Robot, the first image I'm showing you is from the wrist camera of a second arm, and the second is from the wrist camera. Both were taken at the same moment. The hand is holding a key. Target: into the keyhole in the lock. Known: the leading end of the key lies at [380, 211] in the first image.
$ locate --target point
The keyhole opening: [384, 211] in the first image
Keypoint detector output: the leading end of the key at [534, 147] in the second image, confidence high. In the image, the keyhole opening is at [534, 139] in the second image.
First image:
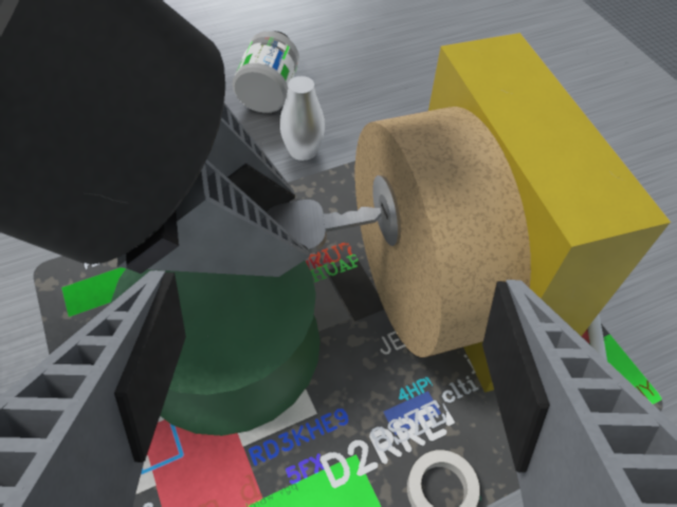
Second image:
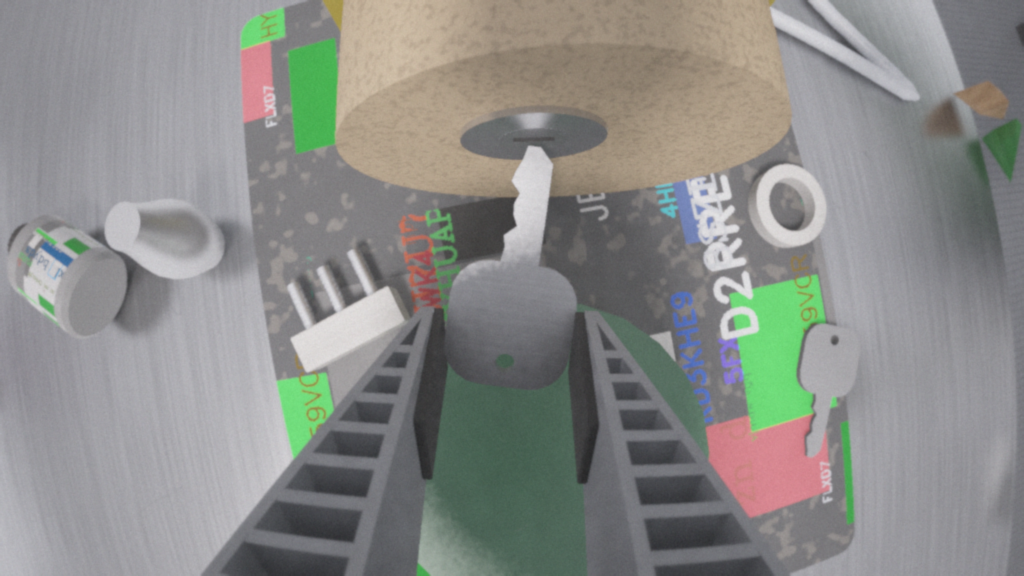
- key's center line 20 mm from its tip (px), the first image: [333, 221]
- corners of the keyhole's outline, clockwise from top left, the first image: [381, 201], [388, 216], [387, 220], [381, 205]
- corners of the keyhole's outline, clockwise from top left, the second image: [513, 137], [555, 136], [554, 140], [513, 142]
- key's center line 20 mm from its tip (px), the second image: [521, 245]
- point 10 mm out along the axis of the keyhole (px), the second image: [536, 187]
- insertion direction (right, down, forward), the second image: [-0.04, -1.00, 0.05]
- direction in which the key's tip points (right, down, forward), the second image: [0.14, -0.98, -0.13]
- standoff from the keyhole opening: 0.0018 m
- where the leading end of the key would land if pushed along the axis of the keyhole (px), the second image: [534, 139]
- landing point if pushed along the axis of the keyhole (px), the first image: [384, 211]
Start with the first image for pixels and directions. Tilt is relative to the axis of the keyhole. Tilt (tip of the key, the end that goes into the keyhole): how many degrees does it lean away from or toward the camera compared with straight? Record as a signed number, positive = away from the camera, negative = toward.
-15°
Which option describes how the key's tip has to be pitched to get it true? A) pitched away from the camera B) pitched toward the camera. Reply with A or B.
A
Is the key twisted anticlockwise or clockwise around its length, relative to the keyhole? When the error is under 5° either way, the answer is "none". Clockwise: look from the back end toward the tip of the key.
none
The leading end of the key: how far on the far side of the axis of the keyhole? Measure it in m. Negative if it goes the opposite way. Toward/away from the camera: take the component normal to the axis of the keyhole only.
0.0000
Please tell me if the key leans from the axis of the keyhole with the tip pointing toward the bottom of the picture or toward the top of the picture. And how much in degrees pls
down, 2°
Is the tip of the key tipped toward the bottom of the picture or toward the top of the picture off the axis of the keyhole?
down
